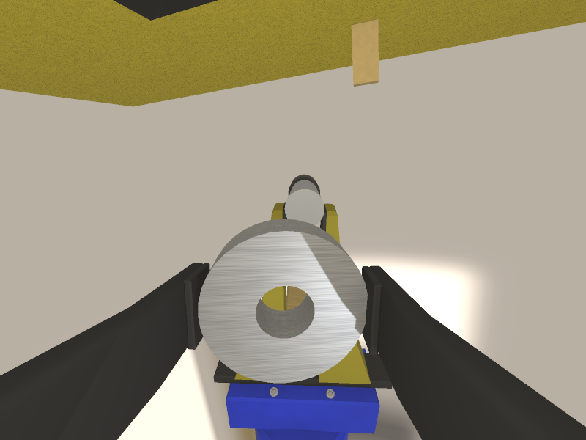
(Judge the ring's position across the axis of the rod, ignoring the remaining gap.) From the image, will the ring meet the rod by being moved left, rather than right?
No
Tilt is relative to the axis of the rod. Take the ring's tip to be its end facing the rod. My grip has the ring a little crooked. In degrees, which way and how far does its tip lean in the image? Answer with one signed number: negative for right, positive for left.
7°
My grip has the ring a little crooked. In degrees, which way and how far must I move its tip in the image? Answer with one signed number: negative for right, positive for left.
-7°
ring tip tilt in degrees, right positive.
-7
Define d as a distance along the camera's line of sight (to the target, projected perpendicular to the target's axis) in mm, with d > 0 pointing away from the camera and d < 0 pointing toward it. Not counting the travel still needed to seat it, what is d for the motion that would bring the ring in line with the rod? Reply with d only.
-24.4
